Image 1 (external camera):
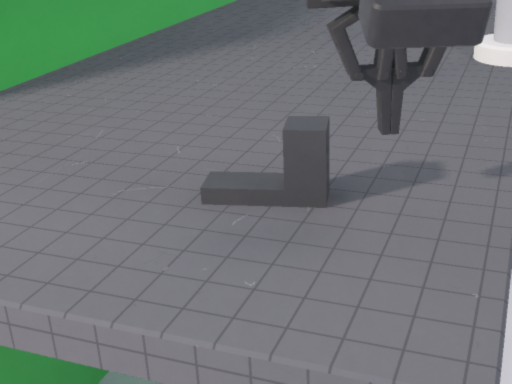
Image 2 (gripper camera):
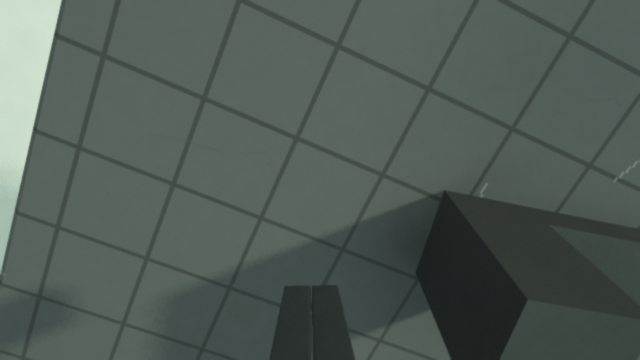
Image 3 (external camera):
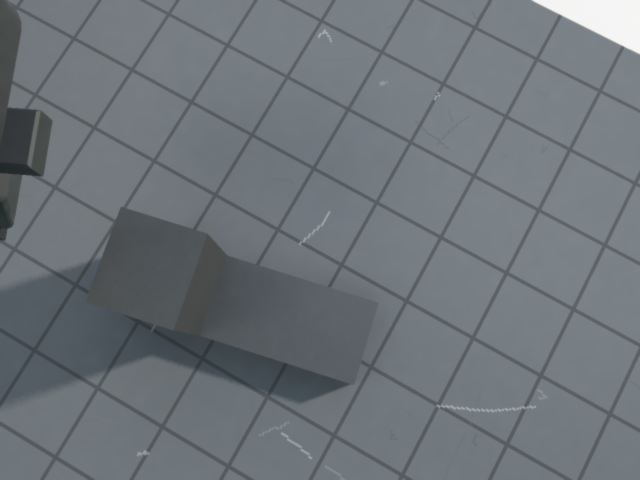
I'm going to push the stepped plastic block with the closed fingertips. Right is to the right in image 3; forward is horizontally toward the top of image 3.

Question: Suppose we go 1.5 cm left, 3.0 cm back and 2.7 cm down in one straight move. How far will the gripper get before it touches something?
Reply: All the way
